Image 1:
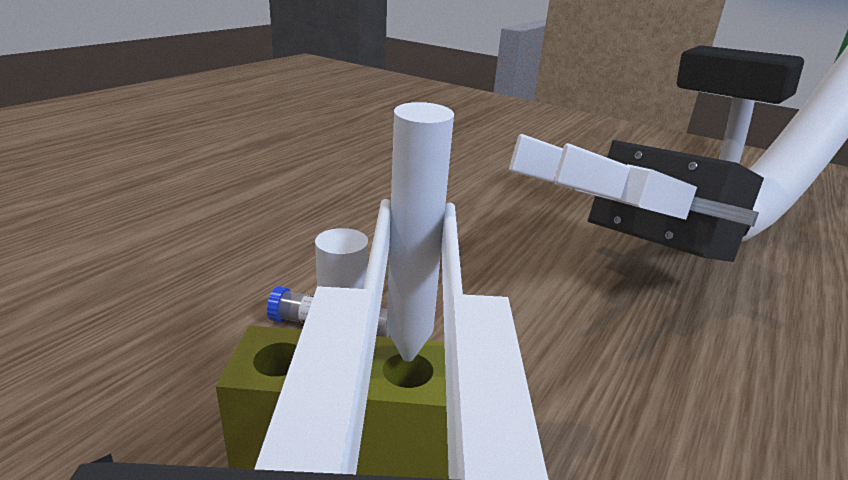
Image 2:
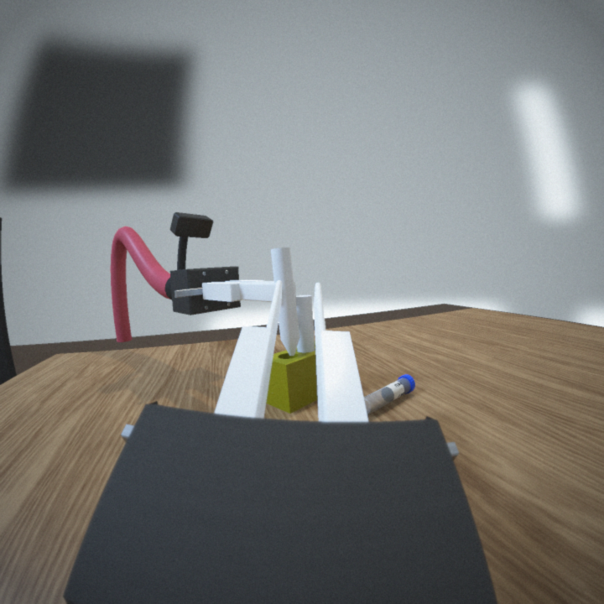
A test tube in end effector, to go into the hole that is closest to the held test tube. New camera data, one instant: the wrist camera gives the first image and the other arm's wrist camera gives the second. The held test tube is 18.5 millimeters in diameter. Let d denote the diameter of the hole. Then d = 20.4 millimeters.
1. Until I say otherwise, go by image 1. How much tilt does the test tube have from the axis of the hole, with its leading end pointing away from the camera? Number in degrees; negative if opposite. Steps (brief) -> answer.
Leading end at (408, 357)
50 mm back along its center line: (414, 255)
If it were straight, that would be at (414, 251)
The difference has a component of 3.8 px towards the camera
At about 1.4 px/mm, that's 3.8 / 1.4 = 2.7 mm
Its upper end leans asin(2.7 / 50) = 3° that way, so its leading end points away from the camera
Final answer: 3
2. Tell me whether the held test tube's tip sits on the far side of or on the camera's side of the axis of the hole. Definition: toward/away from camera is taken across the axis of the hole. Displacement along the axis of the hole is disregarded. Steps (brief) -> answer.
Image 1: leading end at (408, 357), hole at (408, 369)
Image 2: leading end at (292, 355), hole at (288, 355)
Let g be the gap along the axis, d the offset away from image 1's camera, and s the offset to the right in image 1
s ≈ -0.3 mm
In image 1 it looks 4.9 mm out along the axis: 0.74 g + 0.67 d = 4.9
In image 2 it looks 0.5 mm out along the axis: 0.96 g - 0.2 d - 0.2 s = 0.5
Solving: g = 1.6 mm, d = 5.5 mm
Final answer: Far side
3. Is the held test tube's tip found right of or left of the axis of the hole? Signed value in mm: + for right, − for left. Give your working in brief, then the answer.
Leading end at (408, 357), hole at (408, 369)
Gap along the axis ≈ 1.6 mm
Pushed straight in, it lands at (407, 360)
Its miss has a component of 0.7 px left
Scale that way ≈ 2.47 px/mm
Offset = 0.7 / 2.47 = 0.3 mm
Final answer: -0.3
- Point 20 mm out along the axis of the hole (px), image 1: (410, 330)
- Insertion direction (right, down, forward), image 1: [-0.06, 0.87, 0.48]
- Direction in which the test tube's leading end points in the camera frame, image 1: [-0.06, 0.85, 0.53]
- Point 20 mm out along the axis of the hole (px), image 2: (286, 336)
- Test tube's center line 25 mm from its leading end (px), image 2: (289, 330)
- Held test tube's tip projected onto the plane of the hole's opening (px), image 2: (292, 356)
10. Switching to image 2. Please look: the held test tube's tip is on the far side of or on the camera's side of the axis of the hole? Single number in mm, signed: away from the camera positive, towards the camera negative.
-3.7
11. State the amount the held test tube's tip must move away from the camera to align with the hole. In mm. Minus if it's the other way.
3.7
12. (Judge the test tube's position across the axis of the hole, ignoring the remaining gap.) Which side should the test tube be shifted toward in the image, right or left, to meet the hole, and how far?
Left, 4.1 mm
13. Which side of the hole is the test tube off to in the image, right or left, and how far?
Right, 4.1 mm
